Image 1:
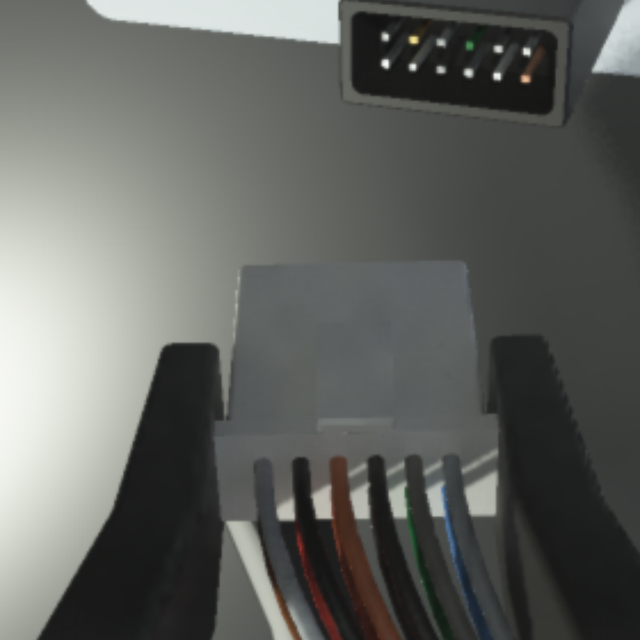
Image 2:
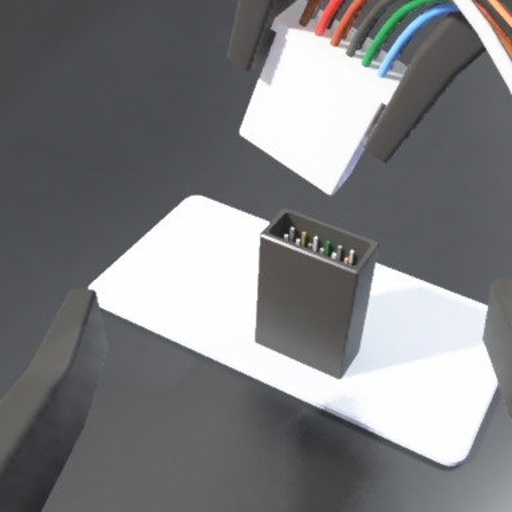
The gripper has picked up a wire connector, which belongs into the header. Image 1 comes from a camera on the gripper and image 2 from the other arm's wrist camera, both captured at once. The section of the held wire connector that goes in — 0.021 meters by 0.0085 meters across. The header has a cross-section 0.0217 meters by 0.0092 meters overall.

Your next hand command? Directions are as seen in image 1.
Tilt the wire connector's rear end 18 deg left and 3 deg up in the image, pivoting on its leading end. Move the wire connector 1.7 mm right and 12.5 mm up in the image. Then slide it straight in.
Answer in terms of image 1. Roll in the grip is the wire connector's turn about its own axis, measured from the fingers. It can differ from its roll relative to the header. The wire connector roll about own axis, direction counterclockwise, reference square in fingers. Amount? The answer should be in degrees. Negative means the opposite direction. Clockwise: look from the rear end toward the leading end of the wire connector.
0
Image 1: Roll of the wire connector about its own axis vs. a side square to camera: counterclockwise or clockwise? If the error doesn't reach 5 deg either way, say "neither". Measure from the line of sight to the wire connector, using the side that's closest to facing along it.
neither
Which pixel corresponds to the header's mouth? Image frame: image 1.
(451, 63)
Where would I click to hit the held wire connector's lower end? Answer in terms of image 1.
(353, 299)
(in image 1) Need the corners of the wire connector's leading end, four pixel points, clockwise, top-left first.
(238, 263), (466, 258), (464, 333), (243, 338)
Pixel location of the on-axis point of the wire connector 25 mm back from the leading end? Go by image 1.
(357, 472)
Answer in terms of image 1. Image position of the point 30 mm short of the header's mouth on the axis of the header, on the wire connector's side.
(365, 191)
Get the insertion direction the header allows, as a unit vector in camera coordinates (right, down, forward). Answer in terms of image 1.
[0.31, -0.51, 0.80]
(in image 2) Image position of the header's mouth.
(319, 238)
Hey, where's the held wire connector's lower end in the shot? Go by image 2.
(295, 153)
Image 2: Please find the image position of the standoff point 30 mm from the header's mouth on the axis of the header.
(333, 119)
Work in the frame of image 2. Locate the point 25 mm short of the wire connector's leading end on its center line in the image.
(344, 47)
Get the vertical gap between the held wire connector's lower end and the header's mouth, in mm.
28.2 mm
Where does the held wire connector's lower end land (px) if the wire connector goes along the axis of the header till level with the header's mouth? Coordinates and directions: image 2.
(285, 266)
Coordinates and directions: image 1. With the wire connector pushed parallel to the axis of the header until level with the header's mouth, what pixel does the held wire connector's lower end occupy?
(432, 170)
